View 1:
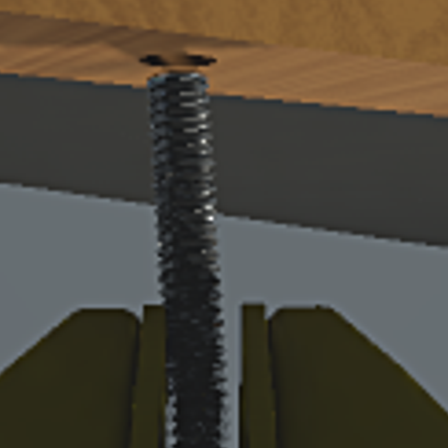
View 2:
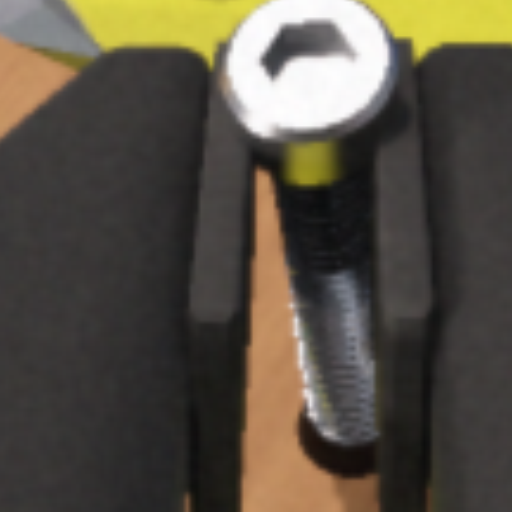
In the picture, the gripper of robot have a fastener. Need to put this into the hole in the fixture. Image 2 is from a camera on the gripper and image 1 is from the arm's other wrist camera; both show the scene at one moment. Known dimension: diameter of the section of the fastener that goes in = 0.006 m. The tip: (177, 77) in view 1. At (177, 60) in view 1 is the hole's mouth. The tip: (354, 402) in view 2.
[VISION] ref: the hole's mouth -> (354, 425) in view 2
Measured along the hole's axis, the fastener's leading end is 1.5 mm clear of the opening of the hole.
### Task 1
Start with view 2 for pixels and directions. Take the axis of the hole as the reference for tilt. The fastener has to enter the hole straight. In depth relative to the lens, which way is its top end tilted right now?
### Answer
Toward the lens
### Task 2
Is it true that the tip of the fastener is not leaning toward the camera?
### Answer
Yes
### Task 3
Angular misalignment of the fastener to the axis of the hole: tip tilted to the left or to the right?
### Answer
Right
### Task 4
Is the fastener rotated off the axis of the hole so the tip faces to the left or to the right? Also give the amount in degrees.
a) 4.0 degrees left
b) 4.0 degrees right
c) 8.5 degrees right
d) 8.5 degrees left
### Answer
b
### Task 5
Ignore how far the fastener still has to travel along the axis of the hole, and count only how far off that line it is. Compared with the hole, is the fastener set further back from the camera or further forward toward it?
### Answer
Further back
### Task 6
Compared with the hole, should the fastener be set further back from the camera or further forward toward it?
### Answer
Further forward
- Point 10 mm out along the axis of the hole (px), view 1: (176, 165)
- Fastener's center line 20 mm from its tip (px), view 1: (190, 285)
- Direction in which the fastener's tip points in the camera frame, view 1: [-0.10, -0.95, 0.30]
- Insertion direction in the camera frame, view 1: [-0.01, -0.98, 0.20]
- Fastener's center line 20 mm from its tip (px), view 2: (335, 259)
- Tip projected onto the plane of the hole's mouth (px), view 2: (354, 414)
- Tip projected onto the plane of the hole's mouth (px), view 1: (177, 62)
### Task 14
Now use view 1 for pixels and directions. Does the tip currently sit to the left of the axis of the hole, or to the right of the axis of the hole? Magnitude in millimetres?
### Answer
0.0 mm
